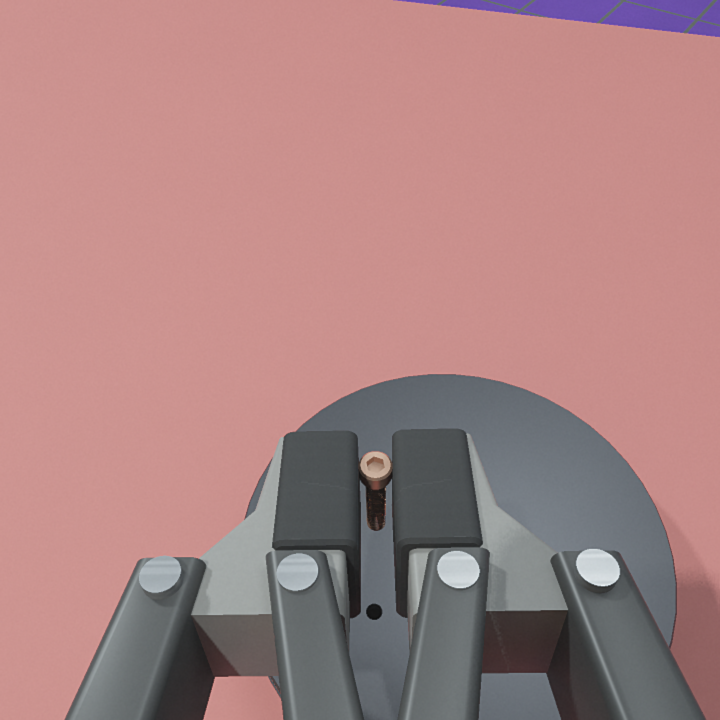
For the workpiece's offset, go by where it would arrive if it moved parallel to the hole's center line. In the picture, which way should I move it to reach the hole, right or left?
left
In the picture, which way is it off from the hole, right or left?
right
